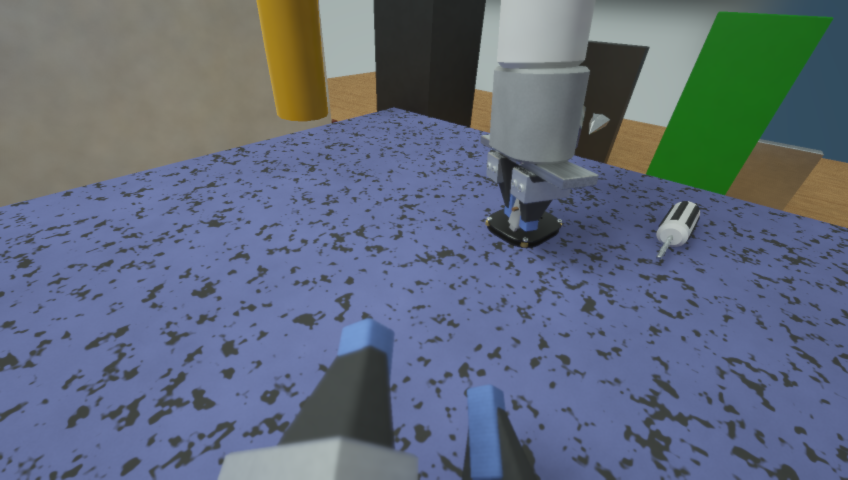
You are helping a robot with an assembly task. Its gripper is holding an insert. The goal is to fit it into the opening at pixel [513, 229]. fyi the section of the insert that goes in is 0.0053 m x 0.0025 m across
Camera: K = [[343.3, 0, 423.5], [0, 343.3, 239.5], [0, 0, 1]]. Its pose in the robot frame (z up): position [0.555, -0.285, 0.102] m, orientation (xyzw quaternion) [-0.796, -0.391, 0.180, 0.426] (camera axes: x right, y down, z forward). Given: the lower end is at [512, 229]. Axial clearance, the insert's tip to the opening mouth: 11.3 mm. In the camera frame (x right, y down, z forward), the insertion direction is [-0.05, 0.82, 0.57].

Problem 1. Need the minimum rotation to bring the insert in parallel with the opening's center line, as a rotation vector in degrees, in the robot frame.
[0, -7, 0]
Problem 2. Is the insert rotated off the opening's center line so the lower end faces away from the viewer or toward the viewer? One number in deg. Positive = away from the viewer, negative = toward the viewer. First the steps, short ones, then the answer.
If it were straight, the insert would be seen about 59° from end-on
It's seen about 55° from end-on
Its top leans 59 - 55 = 4° toward the viewer, so its lower end points away from the viewer
Final answer: 4
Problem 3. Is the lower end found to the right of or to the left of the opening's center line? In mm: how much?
0.8 mm left
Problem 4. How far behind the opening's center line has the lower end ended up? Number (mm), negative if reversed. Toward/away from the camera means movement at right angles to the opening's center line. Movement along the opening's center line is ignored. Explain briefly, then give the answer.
Lower end at [512, 229], opening at [513, 229]
Gap along the axis ≈ 11.3 mm
Pushed straight in, it lands at [509, 242]
Its miss has a component of 13.0 px toward the viewer
Scale that way ≈ 0.71 px/mm
Offset = 13.0 / 0.71 = 18.3 mm
Final answer: -18.3
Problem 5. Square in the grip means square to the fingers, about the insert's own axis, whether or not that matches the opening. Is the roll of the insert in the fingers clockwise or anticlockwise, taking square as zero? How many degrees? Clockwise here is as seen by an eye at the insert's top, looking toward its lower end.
Unclear from this view: somewhere between 22° clockwise and 39° anticlockwise. A closer look or another angle would help.
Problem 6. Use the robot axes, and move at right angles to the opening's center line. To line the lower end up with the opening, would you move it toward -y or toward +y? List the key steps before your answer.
Move to the right ≈ 0.8 mm, along [0.85, 0.53, 0.00]
Move away from the viewer ≈ 18.3 mm, along [-0.53, 0.85, 0.00]
y: 0.8 × 0.53 + 18.3 × 0.85 = 16.0 mm
Final answer: +y
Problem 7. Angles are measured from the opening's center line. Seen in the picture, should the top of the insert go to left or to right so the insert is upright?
left
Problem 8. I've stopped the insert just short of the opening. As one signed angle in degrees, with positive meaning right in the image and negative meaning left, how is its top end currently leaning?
6°
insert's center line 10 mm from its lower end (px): [516, 218]
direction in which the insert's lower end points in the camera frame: [-0.12, 0.75, 0.65]
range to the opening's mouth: 27.5 cm
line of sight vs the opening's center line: 59°
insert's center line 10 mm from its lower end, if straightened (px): [515, 217]
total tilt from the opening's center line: 7°
